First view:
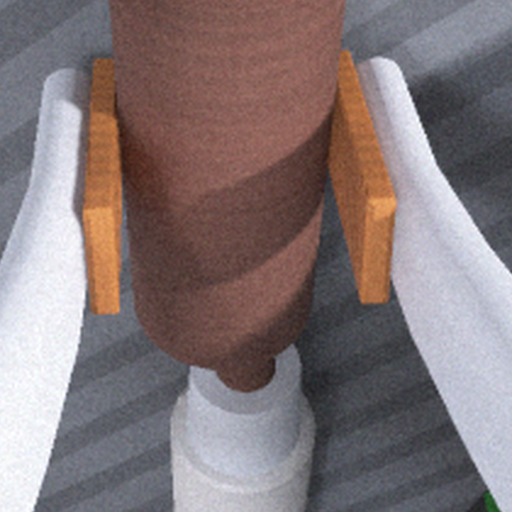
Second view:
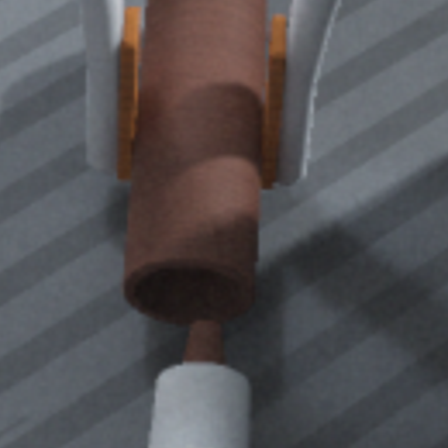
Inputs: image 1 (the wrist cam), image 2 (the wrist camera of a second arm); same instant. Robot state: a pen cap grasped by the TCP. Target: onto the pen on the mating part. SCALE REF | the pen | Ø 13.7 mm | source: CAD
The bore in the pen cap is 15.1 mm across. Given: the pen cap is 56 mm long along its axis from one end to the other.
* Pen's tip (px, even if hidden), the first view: (247, 322)
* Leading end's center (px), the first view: (222, 294)
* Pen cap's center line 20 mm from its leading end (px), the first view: (224, 167)
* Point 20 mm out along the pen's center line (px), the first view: (252, 202)
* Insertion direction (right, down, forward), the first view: [0.01, 0.65, 0.76]
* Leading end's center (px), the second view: (188, 294)
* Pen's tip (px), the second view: (206, 327)
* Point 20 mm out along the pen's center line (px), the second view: (213, 203)
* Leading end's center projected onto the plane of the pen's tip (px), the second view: (186, 326)
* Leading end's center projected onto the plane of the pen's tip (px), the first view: (222, 322)
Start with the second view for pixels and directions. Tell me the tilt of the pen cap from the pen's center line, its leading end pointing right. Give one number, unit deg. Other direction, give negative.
0
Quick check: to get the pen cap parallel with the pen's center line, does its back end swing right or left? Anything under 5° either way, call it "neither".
neither
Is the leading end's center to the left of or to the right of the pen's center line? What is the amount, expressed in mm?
2.7 mm left
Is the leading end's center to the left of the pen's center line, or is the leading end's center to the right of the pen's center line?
Left
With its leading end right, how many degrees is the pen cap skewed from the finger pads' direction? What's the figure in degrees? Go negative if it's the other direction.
0
